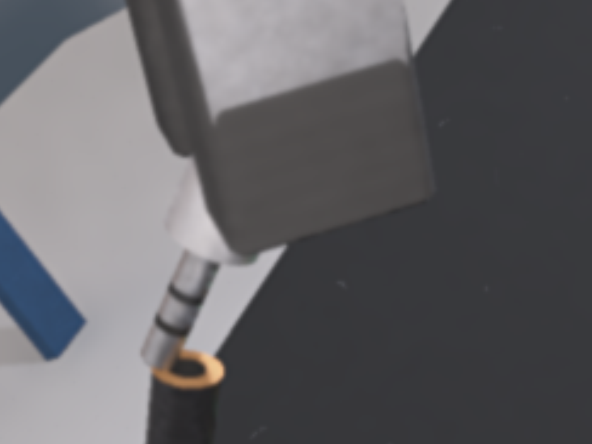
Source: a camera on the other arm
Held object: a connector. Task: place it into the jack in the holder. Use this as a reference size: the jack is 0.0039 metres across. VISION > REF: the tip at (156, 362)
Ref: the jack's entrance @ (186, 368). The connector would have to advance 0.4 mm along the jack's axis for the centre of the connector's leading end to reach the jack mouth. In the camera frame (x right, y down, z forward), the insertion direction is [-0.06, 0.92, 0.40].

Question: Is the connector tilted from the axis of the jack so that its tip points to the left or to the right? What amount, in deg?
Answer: left, 16°
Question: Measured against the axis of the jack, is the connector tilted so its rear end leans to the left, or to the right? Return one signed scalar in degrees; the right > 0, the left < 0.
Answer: +16
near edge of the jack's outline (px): (185, 378)
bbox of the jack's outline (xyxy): [165, 357, 207, 379]
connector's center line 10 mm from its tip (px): (195, 274)
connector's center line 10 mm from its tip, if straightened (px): (164, 265)
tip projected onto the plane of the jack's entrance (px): (155, 366)
